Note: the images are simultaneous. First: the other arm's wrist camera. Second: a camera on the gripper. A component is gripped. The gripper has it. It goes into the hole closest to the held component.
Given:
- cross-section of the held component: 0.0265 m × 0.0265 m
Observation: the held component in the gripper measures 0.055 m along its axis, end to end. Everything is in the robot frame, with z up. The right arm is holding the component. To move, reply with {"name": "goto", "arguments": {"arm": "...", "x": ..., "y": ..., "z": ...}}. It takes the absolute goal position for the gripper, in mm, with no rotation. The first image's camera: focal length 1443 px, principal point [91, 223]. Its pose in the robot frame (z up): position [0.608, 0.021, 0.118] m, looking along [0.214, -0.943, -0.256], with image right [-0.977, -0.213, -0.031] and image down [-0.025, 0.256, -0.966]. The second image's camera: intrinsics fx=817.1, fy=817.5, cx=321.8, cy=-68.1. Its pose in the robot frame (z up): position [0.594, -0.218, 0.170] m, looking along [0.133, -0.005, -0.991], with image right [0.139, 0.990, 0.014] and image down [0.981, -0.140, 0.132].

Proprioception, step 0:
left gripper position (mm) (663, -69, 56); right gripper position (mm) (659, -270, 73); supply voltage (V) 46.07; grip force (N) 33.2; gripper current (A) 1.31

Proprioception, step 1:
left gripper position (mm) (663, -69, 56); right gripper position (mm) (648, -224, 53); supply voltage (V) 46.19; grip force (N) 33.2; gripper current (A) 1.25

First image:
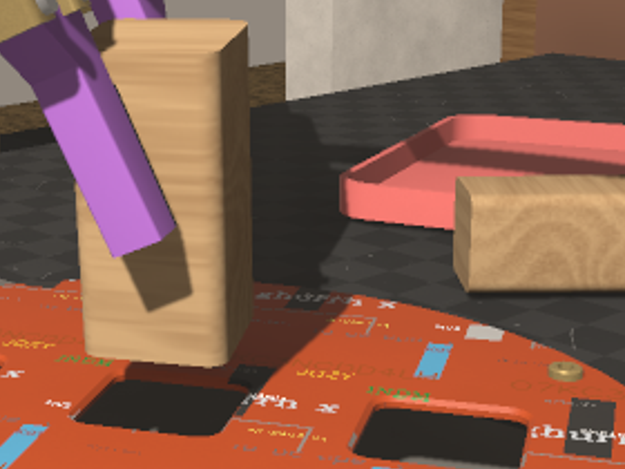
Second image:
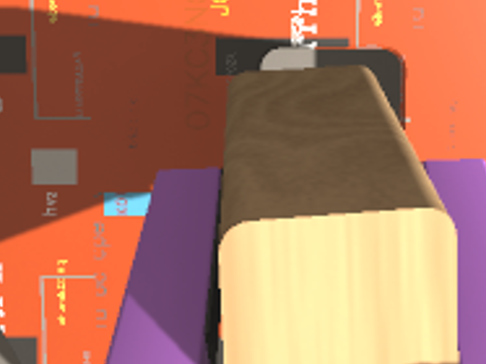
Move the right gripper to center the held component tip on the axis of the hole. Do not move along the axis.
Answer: {"name": "goto", "arguments": {"arm": "right", "x": 649, "y": -219, "z": 53}}
